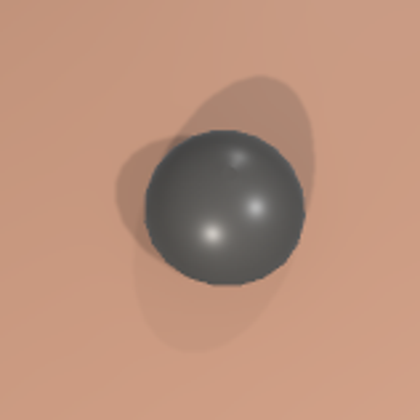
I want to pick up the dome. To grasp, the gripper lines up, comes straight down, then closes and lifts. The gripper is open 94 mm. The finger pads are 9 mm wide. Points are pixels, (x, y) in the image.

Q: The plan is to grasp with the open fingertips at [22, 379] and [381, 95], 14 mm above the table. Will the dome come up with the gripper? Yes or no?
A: No
